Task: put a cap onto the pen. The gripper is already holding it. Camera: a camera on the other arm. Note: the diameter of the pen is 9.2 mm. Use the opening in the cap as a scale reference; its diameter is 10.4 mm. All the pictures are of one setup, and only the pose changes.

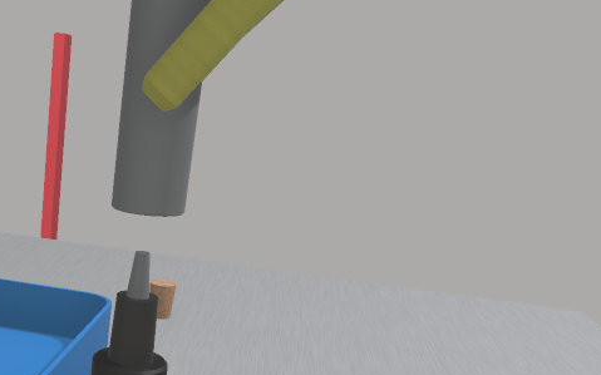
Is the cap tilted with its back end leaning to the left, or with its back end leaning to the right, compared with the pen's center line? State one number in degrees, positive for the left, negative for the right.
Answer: 0
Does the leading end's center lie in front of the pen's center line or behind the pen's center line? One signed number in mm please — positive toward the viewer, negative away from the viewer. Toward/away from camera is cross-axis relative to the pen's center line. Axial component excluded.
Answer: 0.0
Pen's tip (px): (142, 252)
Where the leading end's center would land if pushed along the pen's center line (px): (142, 252)
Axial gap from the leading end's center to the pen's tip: 8.2 mm

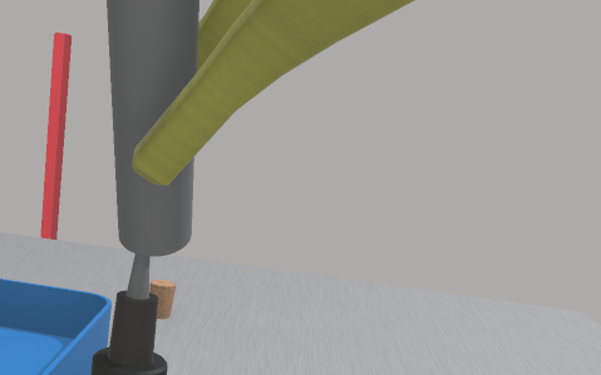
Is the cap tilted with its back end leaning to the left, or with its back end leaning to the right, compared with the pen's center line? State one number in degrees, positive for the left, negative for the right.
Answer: 6
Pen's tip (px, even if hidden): (142, 252)
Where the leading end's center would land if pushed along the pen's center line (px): (152, 253)
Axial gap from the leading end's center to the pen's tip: 3.5 mm

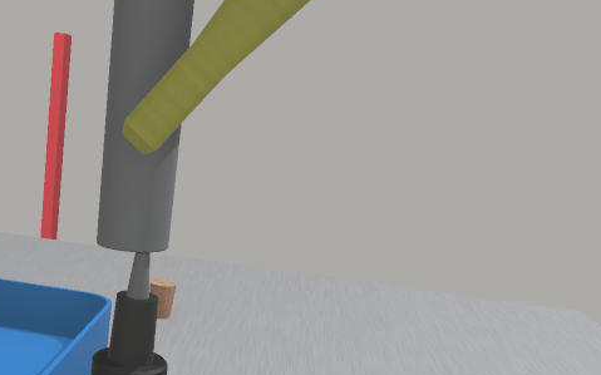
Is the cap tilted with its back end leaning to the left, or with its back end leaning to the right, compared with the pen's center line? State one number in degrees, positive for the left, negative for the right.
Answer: 1
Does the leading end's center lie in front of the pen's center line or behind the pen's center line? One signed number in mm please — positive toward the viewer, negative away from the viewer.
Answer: -0.1
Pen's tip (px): (142, 252)
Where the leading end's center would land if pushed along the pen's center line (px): (131, 251)
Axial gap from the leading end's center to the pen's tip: 1.0 mm
